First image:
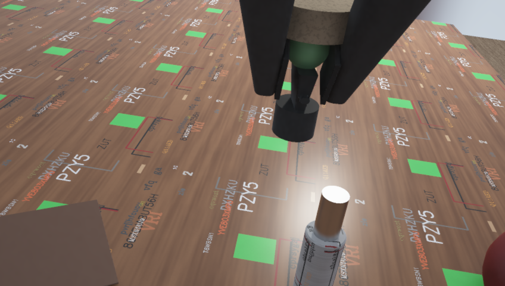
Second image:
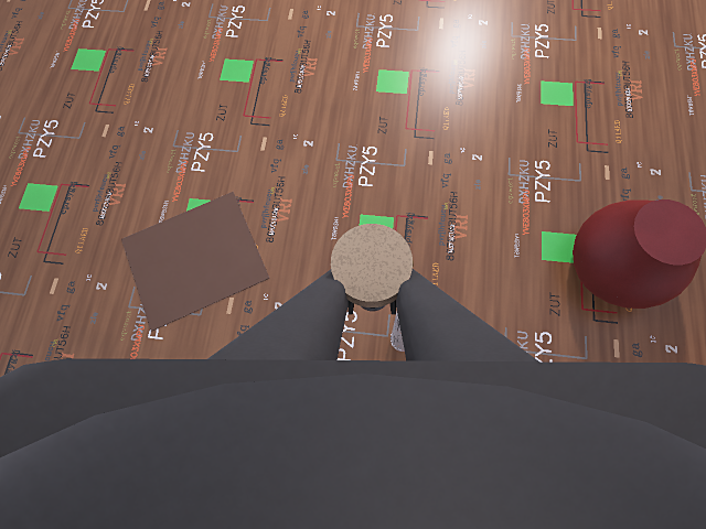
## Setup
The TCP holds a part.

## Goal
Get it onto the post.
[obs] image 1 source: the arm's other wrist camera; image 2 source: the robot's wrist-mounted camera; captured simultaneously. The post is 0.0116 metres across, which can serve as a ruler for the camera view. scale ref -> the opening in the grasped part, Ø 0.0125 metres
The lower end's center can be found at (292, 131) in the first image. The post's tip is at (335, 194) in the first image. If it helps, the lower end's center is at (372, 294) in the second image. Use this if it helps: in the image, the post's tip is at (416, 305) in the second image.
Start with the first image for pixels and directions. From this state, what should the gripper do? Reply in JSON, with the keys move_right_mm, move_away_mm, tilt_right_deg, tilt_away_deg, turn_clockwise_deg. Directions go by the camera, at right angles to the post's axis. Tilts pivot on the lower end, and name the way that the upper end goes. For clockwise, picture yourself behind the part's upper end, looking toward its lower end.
{"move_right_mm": 21.7, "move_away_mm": 6.0, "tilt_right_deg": 0, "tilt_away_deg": 0, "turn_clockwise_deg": 0}
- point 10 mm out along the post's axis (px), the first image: (340, 174)
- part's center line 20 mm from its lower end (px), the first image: (301, 83)
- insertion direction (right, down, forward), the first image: [-0.11, 0.85, 0.51]
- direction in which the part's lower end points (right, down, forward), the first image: [-0.11, 0.85, 0.52]
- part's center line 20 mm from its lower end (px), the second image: (372, 283)
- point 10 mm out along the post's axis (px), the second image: (418, 300)
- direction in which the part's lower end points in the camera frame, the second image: [0.04, 0.30, 0.95]
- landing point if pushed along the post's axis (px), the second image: (372, 307)
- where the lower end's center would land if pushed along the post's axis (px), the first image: (282, 190)
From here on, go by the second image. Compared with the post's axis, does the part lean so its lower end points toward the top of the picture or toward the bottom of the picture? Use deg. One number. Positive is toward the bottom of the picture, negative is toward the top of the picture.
0
